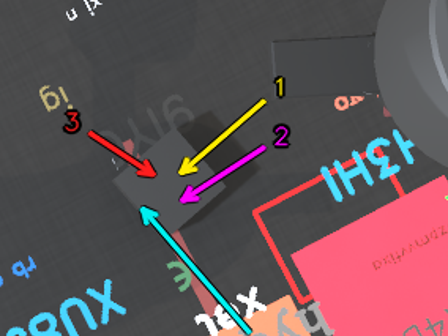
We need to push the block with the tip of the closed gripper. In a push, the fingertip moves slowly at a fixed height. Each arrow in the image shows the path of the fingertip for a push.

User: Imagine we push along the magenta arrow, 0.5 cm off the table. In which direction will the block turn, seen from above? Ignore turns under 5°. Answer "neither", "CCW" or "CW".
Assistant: CW
